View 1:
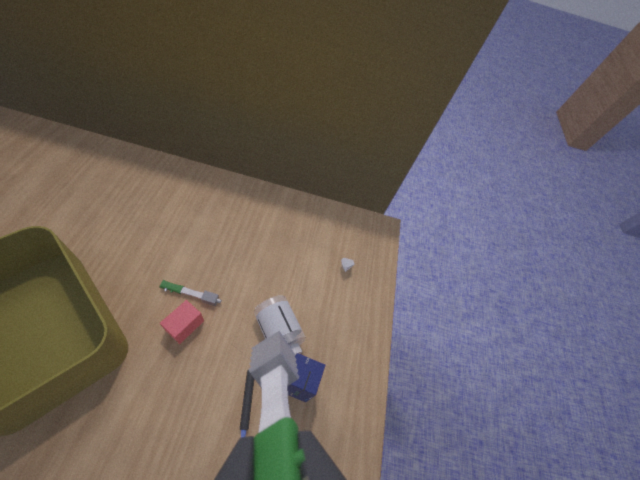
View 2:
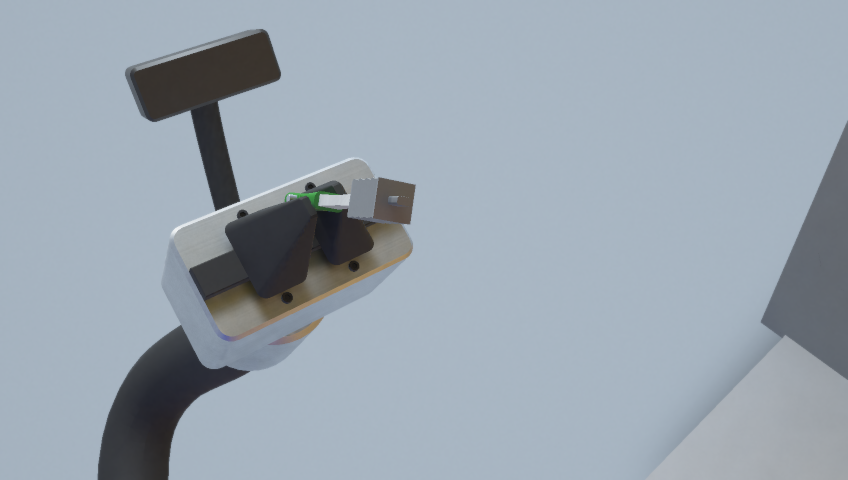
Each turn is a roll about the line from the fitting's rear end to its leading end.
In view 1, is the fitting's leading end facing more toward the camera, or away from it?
away
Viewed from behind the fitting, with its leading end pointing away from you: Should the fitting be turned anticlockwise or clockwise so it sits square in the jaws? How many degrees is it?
31° clockwise
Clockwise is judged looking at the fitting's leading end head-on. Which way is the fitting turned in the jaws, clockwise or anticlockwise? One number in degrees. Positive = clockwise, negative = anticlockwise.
+31
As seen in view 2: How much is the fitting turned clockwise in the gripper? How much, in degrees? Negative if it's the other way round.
+31
